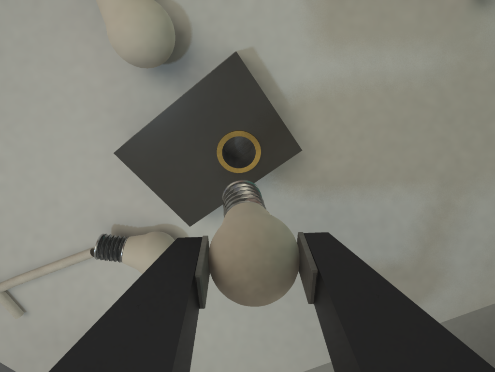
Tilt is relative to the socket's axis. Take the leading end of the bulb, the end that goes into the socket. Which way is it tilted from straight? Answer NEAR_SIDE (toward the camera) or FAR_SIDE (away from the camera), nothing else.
NEAR_SIDE

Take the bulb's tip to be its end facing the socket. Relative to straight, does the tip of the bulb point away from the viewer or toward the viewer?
toward

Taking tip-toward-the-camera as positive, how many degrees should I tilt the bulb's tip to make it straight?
-5 degrees

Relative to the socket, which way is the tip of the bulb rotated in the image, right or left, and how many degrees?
Left, 4 degrees

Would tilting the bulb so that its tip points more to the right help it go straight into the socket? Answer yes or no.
yes

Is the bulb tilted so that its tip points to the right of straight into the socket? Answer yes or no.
no

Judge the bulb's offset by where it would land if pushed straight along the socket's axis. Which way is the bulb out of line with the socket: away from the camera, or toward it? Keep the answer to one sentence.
It is out of line away from the camera.
